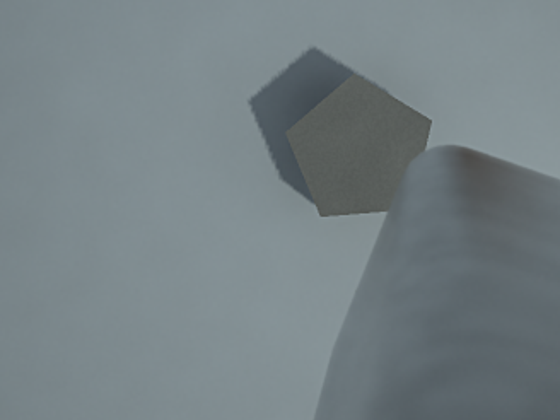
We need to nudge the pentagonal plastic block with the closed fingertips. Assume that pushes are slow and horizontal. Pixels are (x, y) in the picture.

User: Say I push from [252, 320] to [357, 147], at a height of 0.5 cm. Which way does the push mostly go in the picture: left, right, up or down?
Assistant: up

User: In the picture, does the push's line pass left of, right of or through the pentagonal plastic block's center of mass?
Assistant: Through it

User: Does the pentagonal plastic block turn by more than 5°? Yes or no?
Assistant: No
